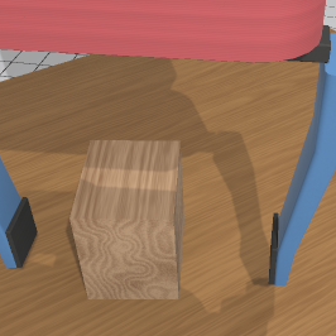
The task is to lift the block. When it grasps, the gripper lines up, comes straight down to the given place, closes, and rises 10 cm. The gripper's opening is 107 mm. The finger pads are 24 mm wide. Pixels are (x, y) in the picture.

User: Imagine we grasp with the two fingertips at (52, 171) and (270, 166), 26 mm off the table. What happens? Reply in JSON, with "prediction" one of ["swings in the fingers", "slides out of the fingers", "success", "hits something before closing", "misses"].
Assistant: {"prediction": "slides out of the fingers"}
